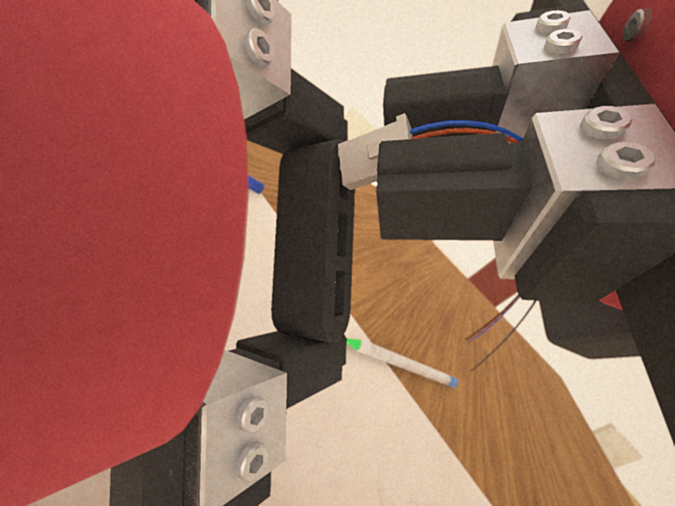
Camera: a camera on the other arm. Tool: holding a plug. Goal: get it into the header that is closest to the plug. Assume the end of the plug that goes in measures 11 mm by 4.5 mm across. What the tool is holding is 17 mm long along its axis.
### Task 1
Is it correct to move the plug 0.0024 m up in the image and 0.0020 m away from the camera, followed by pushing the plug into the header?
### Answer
No. That move goes the wrong way. Swing the plug's rear end 9° down in the image and 3° toward the camera, pivoting on its leading end. Shift the plug 0.0024 m down in the image and 0.0020 m away from the camera. Then slide it straight in.
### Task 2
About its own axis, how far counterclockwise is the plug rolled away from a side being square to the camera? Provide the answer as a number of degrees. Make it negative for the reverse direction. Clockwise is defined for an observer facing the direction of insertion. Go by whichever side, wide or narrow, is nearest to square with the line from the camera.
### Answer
-27
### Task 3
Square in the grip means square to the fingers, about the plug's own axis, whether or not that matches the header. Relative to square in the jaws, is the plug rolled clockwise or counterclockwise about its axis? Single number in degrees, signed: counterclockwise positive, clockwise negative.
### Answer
26
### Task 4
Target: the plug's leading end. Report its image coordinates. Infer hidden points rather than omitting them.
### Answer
(343, 167)
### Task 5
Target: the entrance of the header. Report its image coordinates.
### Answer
(344, 177)
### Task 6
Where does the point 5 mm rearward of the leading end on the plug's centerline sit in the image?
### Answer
(361, 161)
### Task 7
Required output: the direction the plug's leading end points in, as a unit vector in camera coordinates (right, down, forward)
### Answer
[-0.88, 0.17, 0.45]
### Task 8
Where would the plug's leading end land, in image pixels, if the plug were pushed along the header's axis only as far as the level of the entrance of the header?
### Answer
(339, 168)
